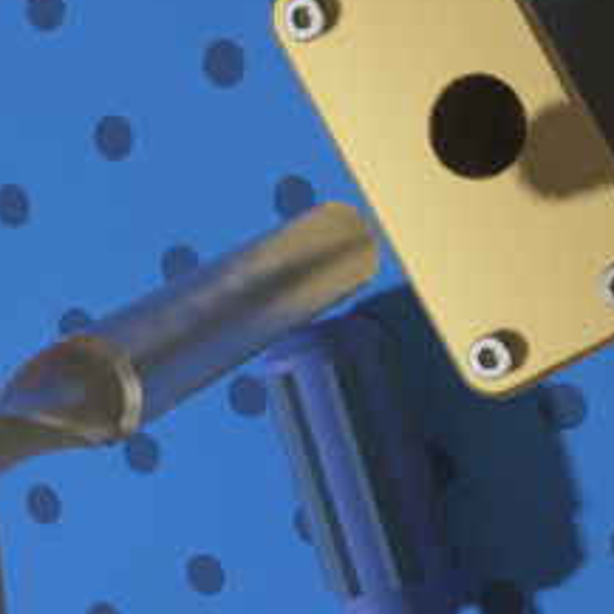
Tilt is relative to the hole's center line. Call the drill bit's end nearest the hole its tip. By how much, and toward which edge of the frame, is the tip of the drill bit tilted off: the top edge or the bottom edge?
5° toward the top edge

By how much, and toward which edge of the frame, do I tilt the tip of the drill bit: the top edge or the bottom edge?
5° toward the bottom edge

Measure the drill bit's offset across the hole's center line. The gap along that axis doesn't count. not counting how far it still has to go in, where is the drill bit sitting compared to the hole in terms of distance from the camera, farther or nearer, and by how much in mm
farther, 13.6 mm

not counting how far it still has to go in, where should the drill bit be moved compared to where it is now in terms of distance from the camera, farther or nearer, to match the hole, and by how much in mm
nearer, 13.6 mm

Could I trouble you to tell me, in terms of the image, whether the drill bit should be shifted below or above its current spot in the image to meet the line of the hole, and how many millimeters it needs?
Above, 7.8 mm

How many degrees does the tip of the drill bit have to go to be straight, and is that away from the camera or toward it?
4°, away from the camera

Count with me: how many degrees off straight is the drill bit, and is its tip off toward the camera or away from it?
4 degrees, toward the camera.
